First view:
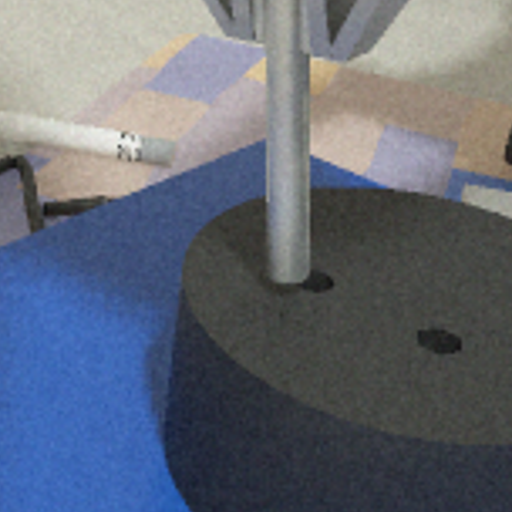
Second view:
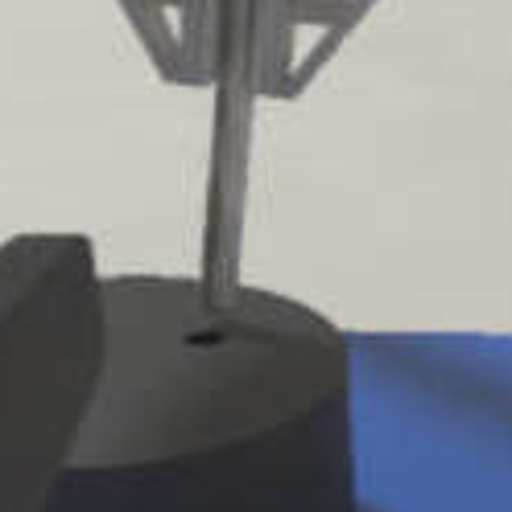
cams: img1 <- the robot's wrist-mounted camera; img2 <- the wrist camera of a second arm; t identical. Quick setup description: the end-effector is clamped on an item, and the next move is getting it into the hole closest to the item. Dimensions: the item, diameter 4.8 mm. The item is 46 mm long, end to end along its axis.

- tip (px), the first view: (288, 278)
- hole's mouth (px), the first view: (313, 281)
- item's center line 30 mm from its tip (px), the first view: (287, 29)
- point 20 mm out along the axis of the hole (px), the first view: (341, 128)
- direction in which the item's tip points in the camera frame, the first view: [0.00, 0.91, 0.41]
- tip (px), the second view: (216, 308)
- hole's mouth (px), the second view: (204, 338)
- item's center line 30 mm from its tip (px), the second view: (237, 70)
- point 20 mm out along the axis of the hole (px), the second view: (194, 181)
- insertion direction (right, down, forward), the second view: [0.02, 0.99, 0.17]
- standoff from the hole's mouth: 0.2 cm
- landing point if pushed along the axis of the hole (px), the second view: (217, 323)
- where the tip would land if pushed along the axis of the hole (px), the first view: (286, 293)
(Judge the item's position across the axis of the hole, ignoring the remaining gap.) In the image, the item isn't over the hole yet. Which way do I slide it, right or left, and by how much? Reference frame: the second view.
Left, 2 mm
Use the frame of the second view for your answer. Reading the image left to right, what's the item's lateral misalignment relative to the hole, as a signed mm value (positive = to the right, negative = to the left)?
+2 mm
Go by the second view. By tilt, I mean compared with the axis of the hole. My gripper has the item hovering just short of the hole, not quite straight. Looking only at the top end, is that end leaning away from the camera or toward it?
Away from the camera.
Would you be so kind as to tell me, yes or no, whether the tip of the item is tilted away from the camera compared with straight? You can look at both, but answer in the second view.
No
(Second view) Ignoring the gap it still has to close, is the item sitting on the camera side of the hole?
No
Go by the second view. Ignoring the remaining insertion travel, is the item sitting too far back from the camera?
Yes.
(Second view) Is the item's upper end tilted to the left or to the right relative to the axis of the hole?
right
